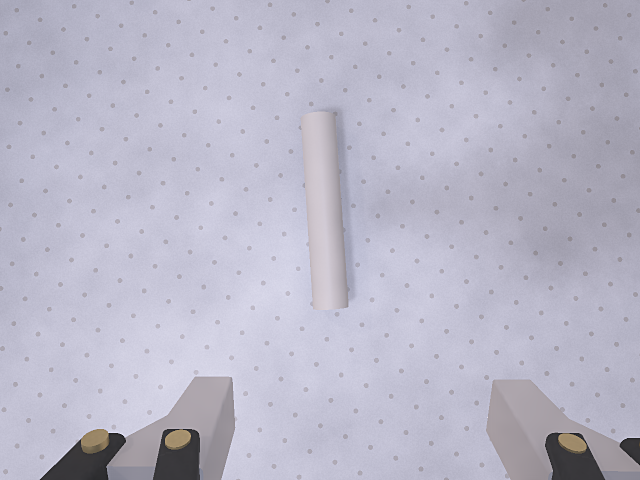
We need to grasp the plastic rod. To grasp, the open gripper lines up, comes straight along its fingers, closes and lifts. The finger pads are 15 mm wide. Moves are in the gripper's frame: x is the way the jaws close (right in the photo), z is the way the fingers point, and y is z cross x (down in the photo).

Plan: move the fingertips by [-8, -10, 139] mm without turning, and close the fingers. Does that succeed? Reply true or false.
false

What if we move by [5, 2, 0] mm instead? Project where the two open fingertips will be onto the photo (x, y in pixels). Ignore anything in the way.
[255, 411] and [509, 413]

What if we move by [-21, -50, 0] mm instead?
[119, 196] and [413, 198]
